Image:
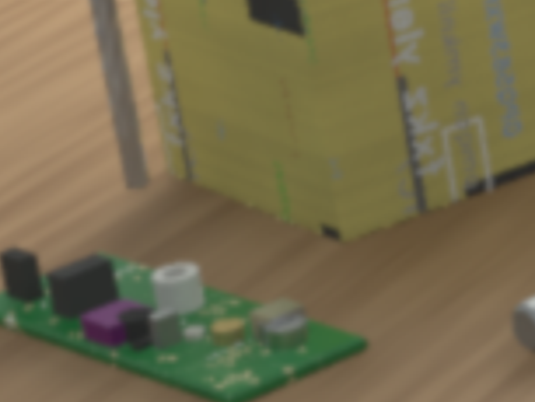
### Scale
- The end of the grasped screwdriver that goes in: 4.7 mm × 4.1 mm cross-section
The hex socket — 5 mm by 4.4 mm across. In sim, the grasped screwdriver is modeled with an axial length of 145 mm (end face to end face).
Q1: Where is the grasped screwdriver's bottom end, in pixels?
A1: (138, 185)
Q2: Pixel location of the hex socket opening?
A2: (174, 272)
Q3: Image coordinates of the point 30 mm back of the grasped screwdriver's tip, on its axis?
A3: (107, 28)
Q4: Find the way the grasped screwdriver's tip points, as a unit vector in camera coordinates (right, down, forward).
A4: [0.10, 0.93, 0.36]
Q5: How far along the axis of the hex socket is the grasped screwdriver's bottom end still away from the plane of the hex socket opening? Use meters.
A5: 0.0186 m
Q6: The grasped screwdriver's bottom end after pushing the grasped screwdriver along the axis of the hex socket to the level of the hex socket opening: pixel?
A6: (156, 279)
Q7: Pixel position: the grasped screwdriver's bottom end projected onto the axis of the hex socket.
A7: (156, 178)
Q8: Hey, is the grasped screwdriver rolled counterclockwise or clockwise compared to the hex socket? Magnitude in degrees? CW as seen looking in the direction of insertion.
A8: Unclear from this view: somewhere between 18 degrees clockwise and 44 degrees counterclockwise. I'd look again from closer, or from another side.
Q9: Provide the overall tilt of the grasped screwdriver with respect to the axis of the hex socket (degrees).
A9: 0 degrees
